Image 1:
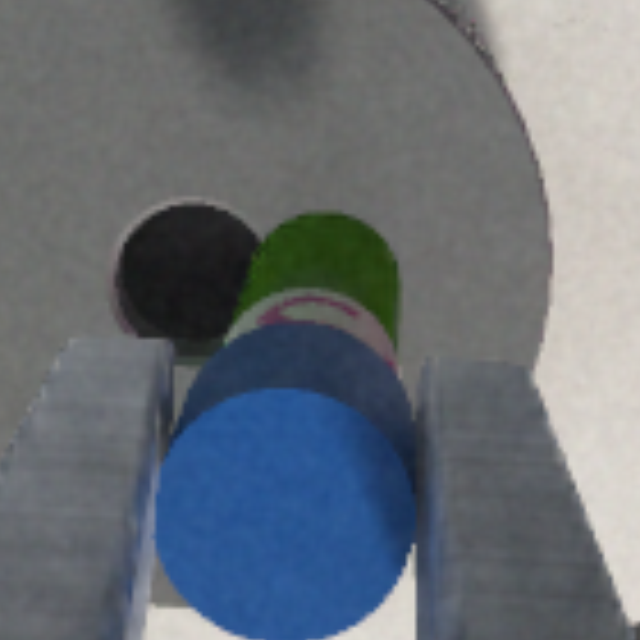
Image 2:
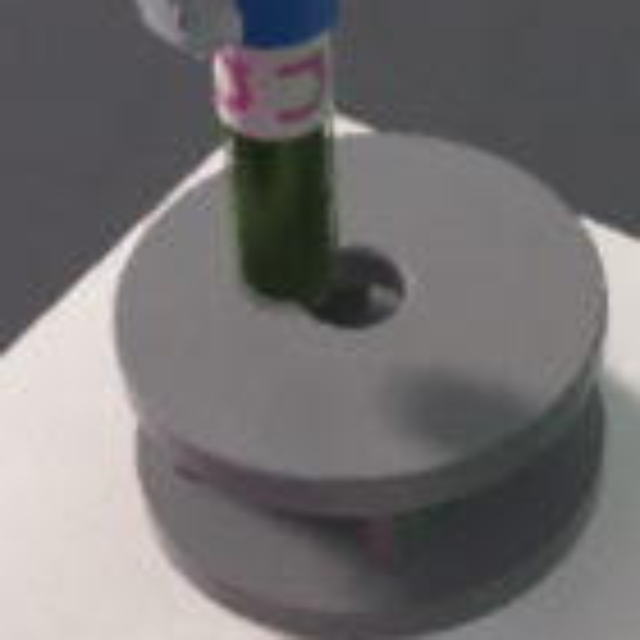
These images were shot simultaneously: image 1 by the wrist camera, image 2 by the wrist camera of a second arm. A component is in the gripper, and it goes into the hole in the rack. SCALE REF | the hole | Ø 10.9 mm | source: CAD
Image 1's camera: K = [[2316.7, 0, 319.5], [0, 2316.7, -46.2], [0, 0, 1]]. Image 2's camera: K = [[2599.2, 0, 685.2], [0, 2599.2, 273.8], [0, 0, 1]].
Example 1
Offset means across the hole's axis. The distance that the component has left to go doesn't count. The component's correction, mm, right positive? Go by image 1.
-9.2 mm
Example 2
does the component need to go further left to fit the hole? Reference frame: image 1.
yes
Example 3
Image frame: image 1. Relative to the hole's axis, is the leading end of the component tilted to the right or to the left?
right
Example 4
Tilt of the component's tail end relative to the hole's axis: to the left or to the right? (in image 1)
left
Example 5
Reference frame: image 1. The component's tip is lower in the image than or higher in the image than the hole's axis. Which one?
higher
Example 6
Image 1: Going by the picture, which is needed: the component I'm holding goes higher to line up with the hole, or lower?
lower
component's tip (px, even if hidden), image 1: (325, 284)
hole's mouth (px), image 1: (192, 282)
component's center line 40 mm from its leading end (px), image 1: (289, 480)
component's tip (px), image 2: (287, 279)
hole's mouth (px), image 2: (353, 286)
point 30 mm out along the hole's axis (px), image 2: (334, 59)
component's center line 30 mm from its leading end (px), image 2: (271, 35)
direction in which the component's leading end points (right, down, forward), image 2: [-0.06, 0.73, 0.69]
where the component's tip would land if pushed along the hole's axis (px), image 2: (294, 341)
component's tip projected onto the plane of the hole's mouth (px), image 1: (325, 254)
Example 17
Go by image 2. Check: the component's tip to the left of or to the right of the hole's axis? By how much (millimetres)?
left, 6.4 mm
